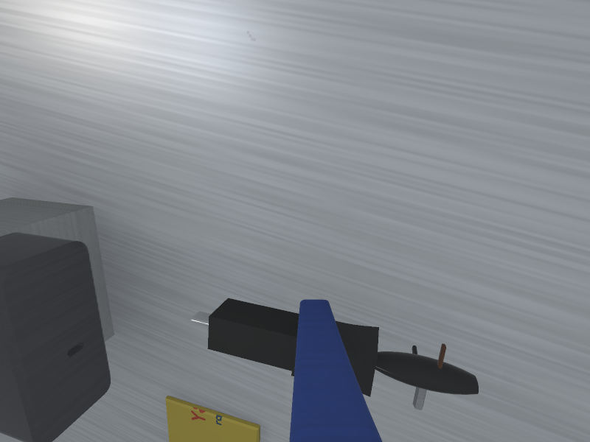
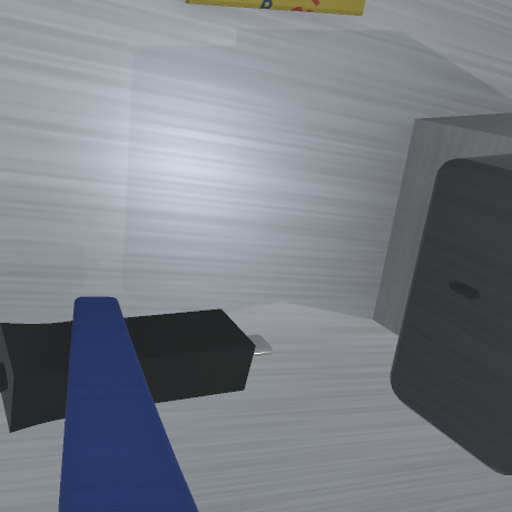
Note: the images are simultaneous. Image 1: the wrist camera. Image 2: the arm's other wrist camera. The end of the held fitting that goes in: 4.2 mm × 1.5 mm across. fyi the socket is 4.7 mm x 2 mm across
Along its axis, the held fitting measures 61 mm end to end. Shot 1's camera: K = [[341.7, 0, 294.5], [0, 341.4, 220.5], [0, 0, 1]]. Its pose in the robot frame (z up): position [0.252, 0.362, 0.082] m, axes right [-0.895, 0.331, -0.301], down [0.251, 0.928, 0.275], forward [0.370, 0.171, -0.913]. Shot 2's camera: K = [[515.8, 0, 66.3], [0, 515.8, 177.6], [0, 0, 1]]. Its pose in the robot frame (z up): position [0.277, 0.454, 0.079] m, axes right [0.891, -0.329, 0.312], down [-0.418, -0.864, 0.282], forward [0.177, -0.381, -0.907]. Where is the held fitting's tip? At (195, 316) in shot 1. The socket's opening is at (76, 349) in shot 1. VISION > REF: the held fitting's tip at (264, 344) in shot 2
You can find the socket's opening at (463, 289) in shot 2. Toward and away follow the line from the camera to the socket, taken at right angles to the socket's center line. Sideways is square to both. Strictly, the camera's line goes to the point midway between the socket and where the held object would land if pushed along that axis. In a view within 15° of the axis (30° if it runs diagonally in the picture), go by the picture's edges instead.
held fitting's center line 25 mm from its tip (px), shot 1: (296, 341)
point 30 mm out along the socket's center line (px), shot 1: (180, 377)
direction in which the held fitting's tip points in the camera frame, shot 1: [-0.96, -0.15, 0.23]
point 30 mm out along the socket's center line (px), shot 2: (308, 321)
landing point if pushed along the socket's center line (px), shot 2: (400, 315)
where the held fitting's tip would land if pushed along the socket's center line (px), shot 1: (99, 297)

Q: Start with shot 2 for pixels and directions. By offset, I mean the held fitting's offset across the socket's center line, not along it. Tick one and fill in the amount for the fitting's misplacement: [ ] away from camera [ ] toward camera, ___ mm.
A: Away from camera, 13.0 mm

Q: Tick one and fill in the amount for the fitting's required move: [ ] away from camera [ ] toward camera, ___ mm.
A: Toward camera, 13.0 mm

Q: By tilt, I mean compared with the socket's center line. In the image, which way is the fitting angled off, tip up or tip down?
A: Tip down

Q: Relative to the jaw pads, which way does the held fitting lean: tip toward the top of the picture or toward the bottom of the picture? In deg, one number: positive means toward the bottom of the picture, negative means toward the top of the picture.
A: +3.7

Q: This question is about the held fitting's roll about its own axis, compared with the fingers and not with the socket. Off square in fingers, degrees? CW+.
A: +4.0°

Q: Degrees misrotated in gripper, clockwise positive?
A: +4.0°
